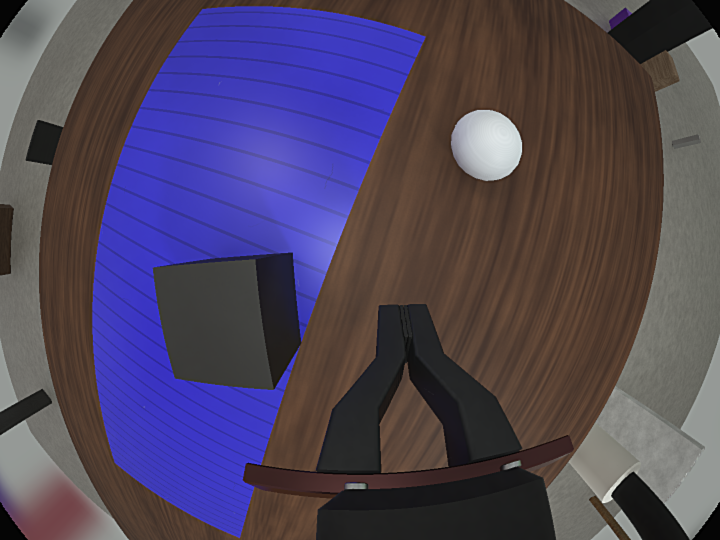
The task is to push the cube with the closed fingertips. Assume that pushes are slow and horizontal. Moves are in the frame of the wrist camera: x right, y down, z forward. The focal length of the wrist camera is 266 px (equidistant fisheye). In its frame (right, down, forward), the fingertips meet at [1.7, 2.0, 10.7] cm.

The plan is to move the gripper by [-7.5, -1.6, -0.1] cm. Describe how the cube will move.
It slides, and turns counterclockwise by about 15° (seen from above).
